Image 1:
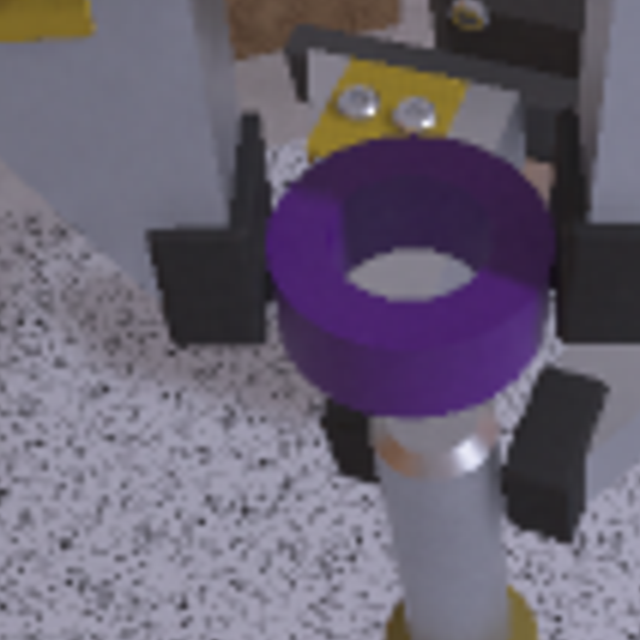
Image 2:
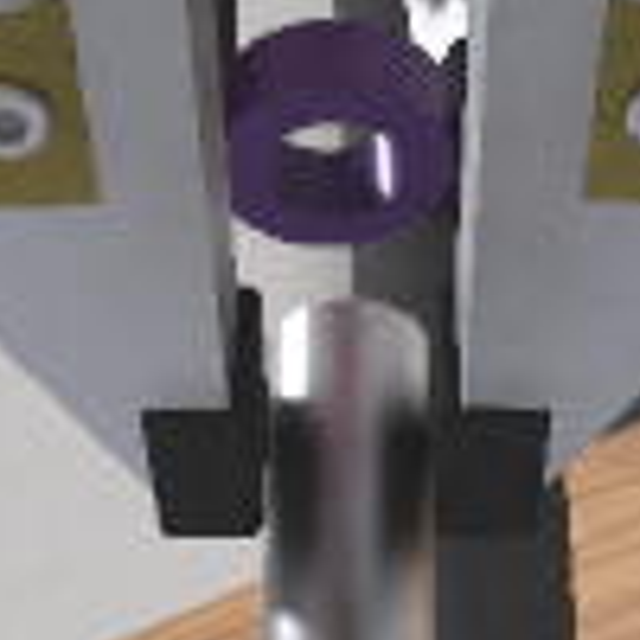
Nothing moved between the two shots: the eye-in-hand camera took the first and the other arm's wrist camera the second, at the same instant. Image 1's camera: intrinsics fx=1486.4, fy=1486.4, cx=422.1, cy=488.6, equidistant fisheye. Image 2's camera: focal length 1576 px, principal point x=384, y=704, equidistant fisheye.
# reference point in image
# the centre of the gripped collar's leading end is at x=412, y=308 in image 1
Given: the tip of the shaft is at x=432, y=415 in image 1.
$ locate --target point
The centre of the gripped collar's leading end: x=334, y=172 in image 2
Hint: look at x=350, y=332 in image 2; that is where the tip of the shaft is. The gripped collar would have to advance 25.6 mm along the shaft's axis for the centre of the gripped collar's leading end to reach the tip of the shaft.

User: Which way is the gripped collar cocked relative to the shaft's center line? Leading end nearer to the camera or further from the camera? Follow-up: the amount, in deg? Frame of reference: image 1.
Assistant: 0°
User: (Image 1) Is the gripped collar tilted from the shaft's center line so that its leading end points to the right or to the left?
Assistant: left
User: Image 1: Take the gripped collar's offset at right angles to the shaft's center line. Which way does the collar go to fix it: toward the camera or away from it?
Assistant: Away from the camera, 5 mm.
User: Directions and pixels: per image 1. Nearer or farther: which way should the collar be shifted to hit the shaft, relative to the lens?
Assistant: Farther
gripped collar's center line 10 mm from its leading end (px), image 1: x=410, y=236
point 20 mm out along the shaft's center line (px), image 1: x=418, y=300
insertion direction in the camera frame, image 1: [0.08, 0.52, 0.85]
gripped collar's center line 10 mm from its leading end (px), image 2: x=330, y=104
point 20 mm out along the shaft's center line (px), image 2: x=351, y=175
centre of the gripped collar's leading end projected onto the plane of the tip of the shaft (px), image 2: x=330, y=366
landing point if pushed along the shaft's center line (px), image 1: x=432, y=458
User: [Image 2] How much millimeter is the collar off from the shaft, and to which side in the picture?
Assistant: 2 mm to the left
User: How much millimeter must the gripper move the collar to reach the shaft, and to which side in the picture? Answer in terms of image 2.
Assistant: 2 mm to the right
